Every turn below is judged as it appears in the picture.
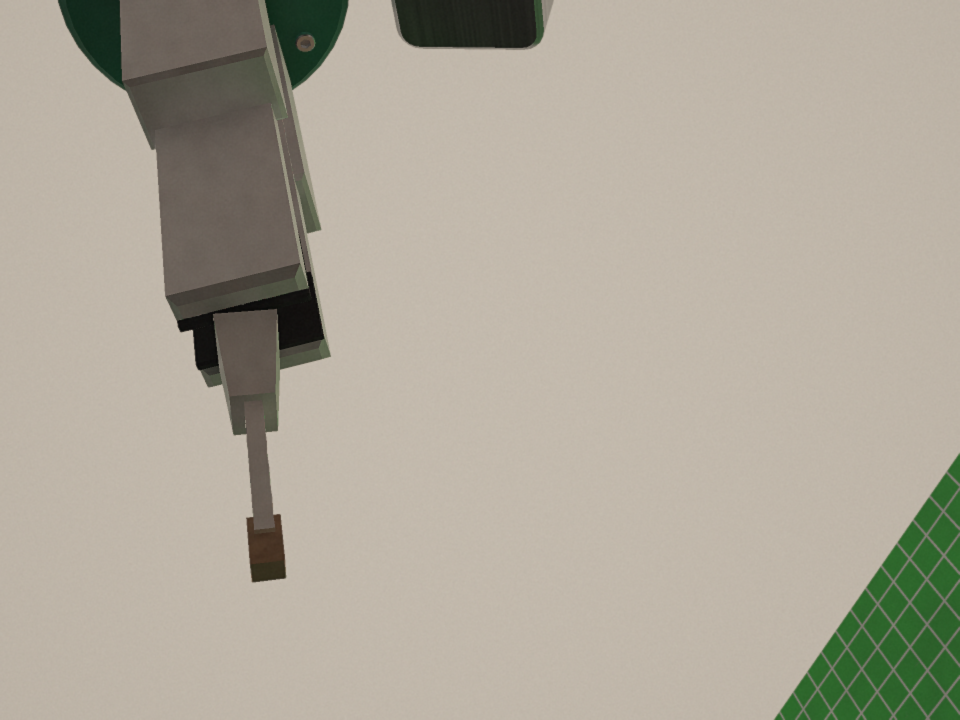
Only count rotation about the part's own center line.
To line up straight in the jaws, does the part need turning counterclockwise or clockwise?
counterclockwise
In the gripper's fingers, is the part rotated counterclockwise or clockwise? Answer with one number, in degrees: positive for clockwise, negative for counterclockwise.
12
